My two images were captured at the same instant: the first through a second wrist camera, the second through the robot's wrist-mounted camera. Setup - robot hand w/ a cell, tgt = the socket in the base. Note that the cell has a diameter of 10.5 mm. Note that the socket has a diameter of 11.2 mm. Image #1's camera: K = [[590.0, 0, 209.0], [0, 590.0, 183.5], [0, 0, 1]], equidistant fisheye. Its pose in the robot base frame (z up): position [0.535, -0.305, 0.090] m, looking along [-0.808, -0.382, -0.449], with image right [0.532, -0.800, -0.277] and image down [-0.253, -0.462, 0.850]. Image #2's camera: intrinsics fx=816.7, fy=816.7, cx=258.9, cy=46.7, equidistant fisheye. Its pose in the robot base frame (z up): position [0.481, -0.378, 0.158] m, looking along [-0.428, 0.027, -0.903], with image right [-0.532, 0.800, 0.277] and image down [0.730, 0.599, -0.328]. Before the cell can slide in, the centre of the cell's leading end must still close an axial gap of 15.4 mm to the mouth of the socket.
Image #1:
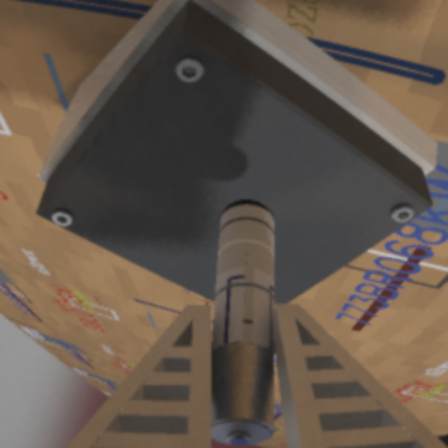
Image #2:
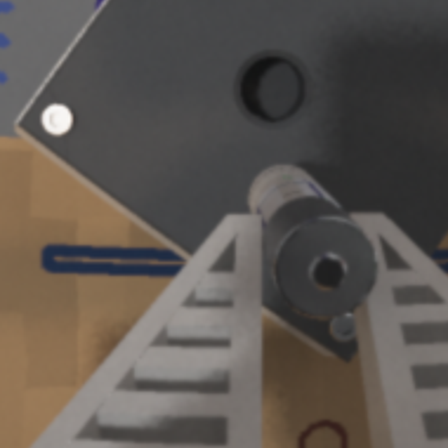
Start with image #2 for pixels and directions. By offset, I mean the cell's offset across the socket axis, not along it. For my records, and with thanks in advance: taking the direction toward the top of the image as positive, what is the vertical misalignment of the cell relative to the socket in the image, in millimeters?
-16 mm
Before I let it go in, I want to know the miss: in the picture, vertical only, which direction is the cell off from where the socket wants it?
Down
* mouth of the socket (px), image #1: (246, 219)
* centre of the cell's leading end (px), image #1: (247, 221)
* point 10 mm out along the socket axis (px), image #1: (245, 252)
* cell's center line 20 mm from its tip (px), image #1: (244, 306)
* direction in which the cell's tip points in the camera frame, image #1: [0.07, -0.69, 0.72]
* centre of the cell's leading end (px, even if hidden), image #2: (283, 198)
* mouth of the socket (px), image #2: (273, 89)
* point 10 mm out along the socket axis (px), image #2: (278, 90)
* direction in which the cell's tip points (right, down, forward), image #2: [-0.07, 0.03, 1.00]
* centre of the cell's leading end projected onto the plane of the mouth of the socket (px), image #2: (275, 184)
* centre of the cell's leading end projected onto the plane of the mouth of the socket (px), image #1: (248, 168)
